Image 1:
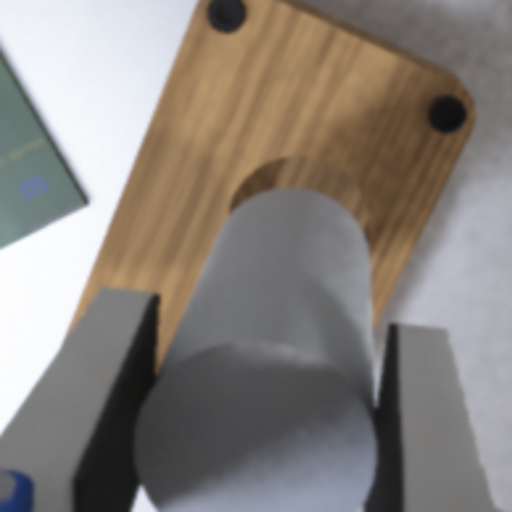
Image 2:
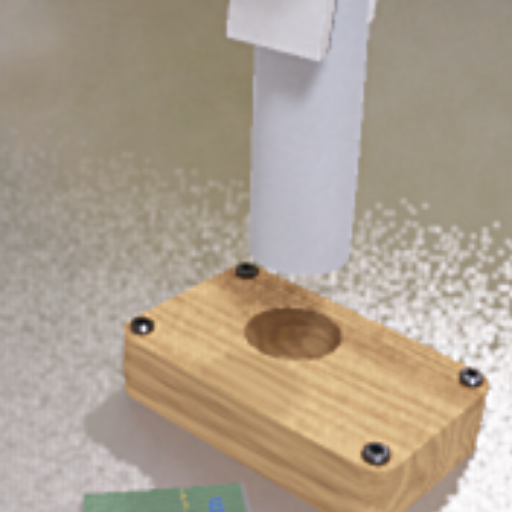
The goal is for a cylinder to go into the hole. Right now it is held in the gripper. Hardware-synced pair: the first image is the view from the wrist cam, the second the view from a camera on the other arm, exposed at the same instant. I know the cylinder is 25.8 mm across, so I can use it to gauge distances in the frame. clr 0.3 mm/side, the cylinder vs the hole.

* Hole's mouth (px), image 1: (298, 226)
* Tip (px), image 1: (291, 264)
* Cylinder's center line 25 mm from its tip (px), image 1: (281, 314)
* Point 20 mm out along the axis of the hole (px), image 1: (292, 256)
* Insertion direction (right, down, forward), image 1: [0.02, -0.33, 0.94]
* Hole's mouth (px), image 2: (292, 333)
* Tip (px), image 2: (298, 250)
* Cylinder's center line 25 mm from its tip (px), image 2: (304, 159)
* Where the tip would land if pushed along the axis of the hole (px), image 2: (292, 333)
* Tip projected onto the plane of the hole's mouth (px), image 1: (298, 226)
